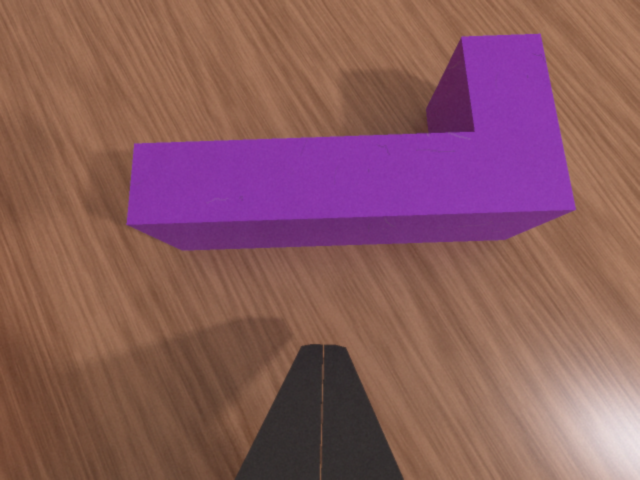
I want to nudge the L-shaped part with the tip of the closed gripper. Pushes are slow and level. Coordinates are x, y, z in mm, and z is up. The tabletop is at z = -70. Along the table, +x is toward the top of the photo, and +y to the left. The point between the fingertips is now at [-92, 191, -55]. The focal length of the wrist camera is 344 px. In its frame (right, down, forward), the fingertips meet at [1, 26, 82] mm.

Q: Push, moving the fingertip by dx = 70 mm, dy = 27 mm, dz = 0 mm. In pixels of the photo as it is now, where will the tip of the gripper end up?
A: [228, 90]

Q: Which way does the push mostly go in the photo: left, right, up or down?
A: up

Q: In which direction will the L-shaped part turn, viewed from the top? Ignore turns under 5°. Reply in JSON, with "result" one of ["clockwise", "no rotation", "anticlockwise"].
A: {"result": "clockwise"}

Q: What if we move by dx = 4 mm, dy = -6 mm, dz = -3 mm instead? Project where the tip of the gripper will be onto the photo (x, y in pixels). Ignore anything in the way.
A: [346, 333]

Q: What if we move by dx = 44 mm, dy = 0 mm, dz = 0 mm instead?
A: [323, 175]

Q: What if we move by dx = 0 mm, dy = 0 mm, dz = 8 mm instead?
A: [323, 354]

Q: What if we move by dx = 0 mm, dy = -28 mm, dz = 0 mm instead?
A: [441, 350]
